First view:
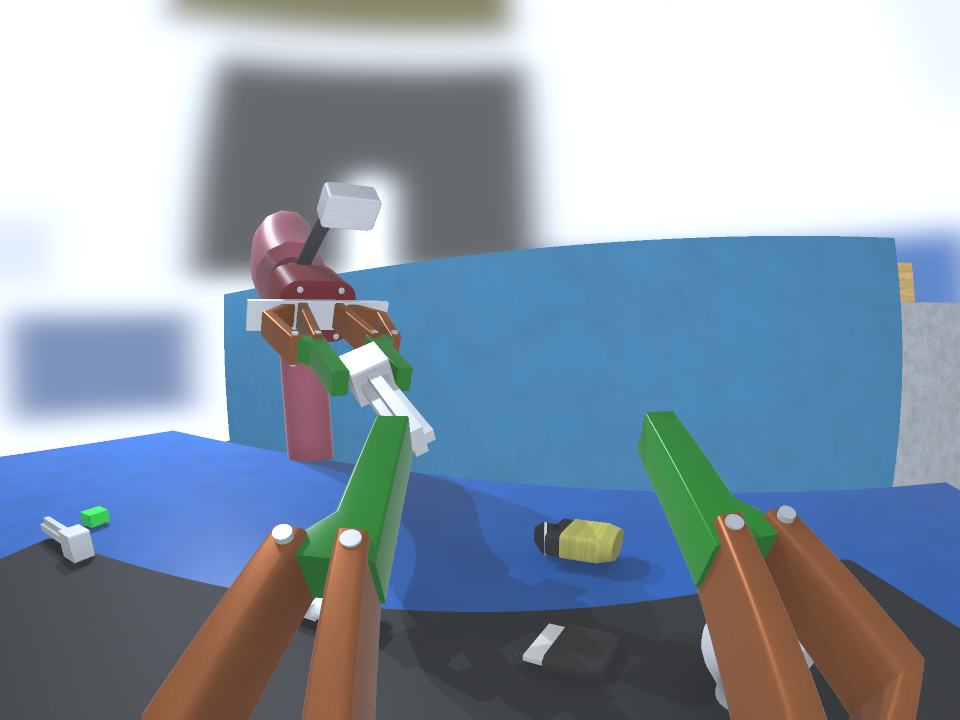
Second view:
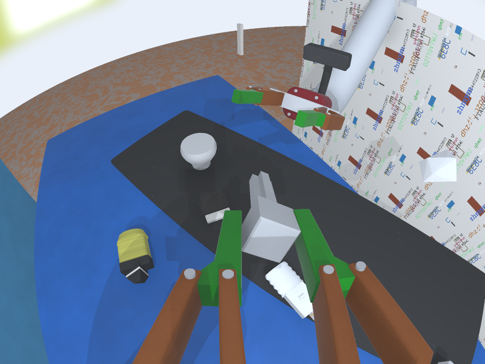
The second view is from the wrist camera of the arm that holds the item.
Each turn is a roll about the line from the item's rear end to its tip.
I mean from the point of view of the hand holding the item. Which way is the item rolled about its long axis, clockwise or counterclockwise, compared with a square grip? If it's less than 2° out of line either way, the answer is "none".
Clockwise
